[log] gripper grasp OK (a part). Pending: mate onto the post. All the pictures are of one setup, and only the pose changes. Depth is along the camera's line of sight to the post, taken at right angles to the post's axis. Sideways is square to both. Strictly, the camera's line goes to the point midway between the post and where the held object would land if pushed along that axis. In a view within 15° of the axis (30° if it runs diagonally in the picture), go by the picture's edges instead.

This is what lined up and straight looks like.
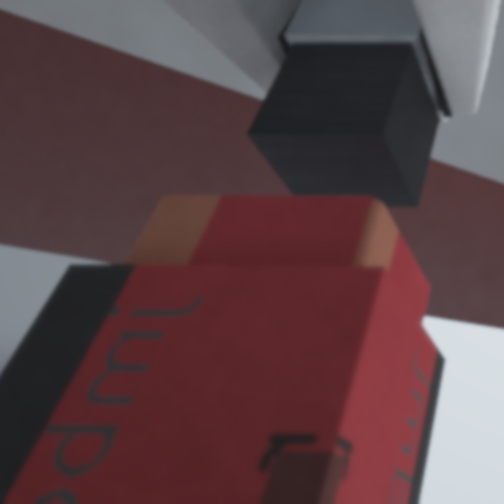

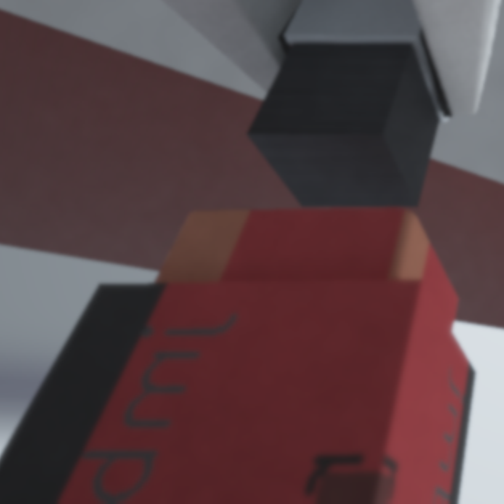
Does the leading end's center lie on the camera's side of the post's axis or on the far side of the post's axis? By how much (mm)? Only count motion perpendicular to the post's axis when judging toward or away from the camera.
camera's side, 2 mm
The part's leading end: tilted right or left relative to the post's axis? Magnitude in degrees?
left, 1°
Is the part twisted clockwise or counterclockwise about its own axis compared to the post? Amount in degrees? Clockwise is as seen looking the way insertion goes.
counterclockwise, 1°
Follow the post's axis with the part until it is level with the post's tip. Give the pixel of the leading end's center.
x=368, y=173

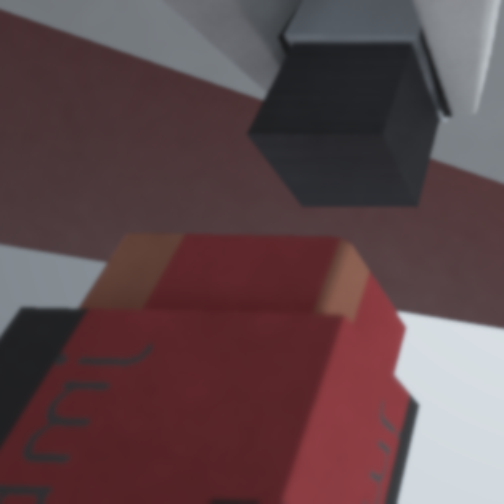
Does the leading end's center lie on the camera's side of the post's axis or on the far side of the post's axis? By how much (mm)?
far side, 2 mm
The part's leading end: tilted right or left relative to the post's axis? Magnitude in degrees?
right, 2°
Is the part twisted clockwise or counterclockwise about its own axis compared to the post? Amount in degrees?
counterclockwise, 1°
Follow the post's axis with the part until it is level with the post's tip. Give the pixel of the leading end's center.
x=324, y=175

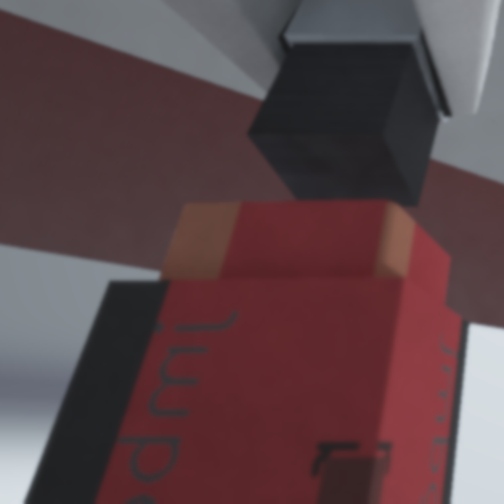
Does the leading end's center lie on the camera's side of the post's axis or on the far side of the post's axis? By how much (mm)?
far side, 1 mm
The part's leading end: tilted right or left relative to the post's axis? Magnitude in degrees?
left, 6°
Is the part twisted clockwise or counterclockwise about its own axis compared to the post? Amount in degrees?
counterclockwise, 2°
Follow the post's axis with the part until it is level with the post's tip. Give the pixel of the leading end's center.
x=352, y=180

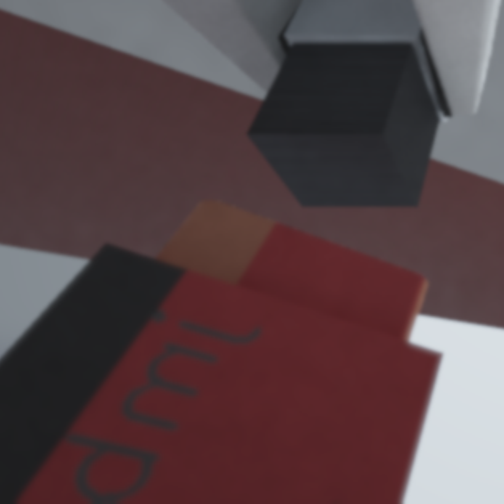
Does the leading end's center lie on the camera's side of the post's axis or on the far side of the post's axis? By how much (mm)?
0 mm
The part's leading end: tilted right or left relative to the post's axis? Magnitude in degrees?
right, 7°
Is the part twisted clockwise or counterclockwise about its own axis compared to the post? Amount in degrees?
clockwise, 31°
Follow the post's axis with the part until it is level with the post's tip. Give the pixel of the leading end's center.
x=342, y=173

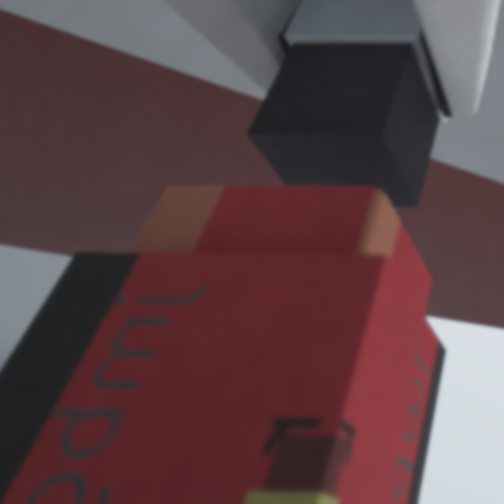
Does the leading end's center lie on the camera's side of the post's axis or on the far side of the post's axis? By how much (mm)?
0 mm
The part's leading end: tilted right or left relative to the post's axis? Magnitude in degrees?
0°
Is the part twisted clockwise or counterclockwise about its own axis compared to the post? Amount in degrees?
0°
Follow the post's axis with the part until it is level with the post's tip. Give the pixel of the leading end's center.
x=338, y=173

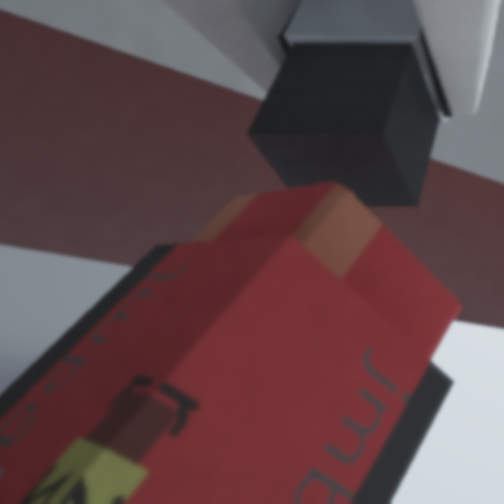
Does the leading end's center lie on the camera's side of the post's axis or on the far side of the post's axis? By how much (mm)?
far side, 3 mm
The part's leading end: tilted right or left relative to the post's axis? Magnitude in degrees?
right, 19°
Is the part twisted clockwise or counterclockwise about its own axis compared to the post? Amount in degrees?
counterclockwise, 29°
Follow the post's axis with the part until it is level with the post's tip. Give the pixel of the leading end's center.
x=367, y=191

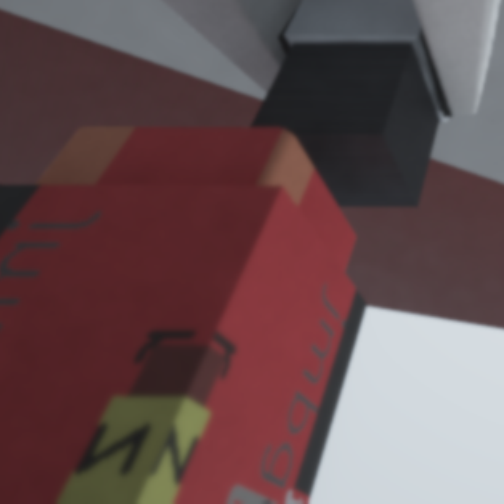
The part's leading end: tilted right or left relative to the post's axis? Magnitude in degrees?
right, 1°
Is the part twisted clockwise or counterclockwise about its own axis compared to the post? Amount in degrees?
0°
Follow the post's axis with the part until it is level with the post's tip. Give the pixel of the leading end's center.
x=248, y=158
